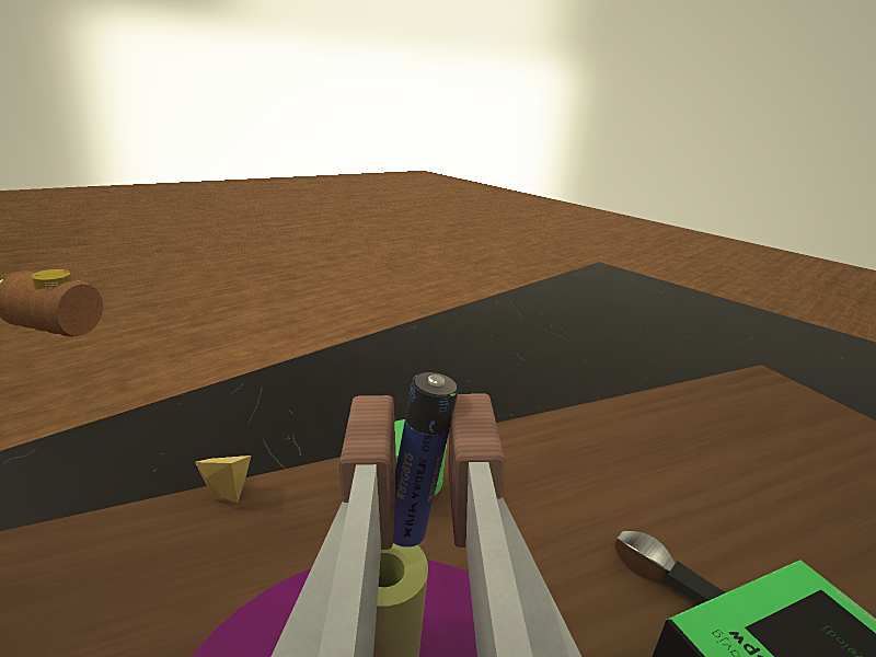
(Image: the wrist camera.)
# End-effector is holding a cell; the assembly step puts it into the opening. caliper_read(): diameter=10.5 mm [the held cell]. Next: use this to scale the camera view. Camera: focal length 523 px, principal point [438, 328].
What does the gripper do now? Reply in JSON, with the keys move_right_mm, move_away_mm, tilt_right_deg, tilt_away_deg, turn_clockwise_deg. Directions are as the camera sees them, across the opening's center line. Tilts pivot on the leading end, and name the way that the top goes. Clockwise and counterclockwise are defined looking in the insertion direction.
{"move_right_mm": -4.7, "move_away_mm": -0.3, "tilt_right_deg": -6, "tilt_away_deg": 0, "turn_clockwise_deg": 0}
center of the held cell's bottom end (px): [404, 531]
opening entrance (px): [384, 566]
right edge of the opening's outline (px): [404, 567]
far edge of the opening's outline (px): [385, 550]
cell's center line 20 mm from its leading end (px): [417, 469]
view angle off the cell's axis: 45 degrees
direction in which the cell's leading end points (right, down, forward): [-0.18, 0.90, 0.40]
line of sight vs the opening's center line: 41 degrees
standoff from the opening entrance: 12.2 mm
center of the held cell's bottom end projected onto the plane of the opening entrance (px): [402, 566]
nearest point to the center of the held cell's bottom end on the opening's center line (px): [386, 531]
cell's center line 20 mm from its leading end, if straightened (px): [409, 468]
